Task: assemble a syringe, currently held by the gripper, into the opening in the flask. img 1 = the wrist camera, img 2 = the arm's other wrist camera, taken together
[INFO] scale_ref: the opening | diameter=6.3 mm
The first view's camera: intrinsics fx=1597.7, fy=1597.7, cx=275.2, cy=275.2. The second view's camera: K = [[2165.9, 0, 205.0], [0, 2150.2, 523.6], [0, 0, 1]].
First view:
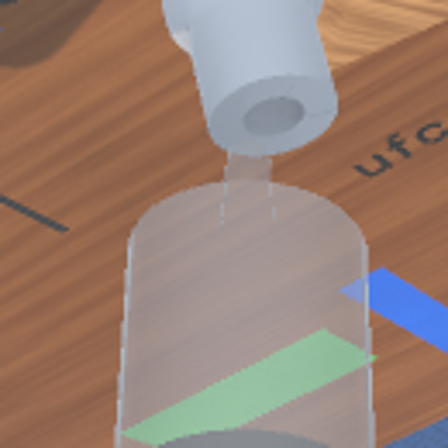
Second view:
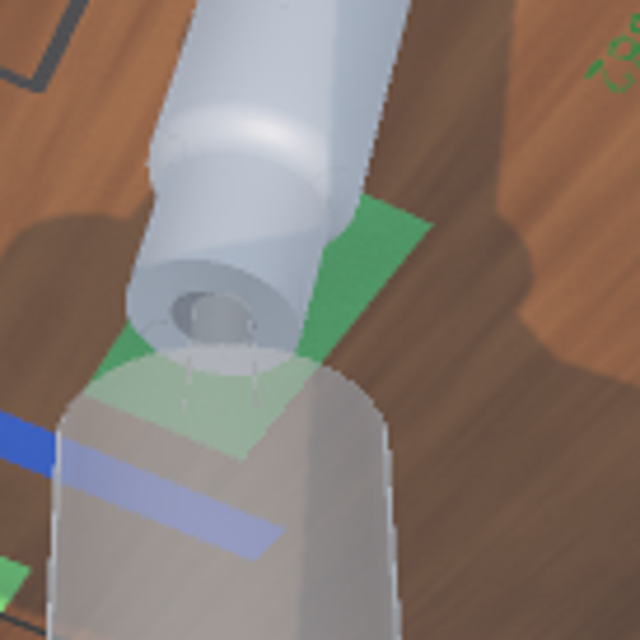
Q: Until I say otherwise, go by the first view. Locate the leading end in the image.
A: (248, 152)

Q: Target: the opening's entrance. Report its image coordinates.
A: (273, 116)

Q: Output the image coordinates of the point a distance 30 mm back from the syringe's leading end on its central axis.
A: (245, 414)

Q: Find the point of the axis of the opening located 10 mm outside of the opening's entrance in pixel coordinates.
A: (295, 200)

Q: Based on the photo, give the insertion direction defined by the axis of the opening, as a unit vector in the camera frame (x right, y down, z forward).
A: [-0.21, -0.85, 0.49]

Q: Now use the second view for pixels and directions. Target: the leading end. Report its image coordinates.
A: (221, 311)

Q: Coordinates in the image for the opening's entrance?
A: (212, 319)

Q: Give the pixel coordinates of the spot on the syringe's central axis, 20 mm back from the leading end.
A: (222, 540)

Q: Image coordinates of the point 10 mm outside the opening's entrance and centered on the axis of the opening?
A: (180, 426)

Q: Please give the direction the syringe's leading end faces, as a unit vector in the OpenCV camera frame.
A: [0.00, -0.81, 0.58]

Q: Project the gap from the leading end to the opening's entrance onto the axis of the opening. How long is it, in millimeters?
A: 2.0 mm

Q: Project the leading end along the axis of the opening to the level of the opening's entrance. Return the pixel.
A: (227, 290)

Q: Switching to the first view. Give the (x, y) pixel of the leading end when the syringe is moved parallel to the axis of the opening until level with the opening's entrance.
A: (244, 136)

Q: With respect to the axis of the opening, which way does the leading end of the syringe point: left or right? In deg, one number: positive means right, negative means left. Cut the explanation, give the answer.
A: 11

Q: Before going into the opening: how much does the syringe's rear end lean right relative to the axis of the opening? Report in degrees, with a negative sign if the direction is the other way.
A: -11

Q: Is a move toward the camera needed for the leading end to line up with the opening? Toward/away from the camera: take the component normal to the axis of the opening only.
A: yes

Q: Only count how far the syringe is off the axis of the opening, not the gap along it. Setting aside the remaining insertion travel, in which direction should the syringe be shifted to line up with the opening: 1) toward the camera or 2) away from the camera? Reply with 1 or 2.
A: 1

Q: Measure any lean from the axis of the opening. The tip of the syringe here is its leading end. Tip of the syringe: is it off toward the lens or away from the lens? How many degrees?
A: Away from the lens, 7°

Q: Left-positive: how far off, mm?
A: 3.3 mm

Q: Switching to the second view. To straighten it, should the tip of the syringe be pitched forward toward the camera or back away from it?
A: The tip should be pitched forward toward the camera.

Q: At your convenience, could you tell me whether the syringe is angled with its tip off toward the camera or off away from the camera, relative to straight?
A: Away
